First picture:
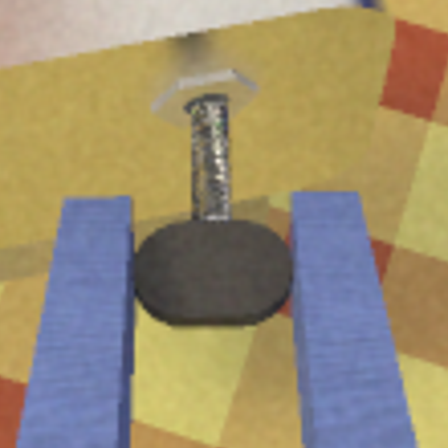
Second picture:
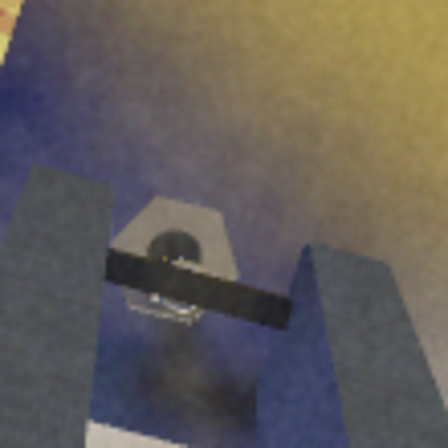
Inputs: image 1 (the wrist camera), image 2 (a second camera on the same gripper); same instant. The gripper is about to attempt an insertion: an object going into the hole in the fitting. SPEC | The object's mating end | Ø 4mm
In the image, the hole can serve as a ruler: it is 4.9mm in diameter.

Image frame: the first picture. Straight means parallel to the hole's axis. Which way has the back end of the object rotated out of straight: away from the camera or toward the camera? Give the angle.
Toward the camera, 14°
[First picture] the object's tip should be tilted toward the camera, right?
yes
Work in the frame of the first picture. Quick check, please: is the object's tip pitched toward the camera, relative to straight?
No
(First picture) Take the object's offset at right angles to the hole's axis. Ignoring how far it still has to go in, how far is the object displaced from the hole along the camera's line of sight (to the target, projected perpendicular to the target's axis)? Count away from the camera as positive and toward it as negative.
-2.7 mm
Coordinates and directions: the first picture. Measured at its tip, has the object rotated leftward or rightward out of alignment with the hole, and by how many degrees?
Rightward, 10°
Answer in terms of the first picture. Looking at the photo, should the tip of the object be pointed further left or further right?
It should be pointed further left.
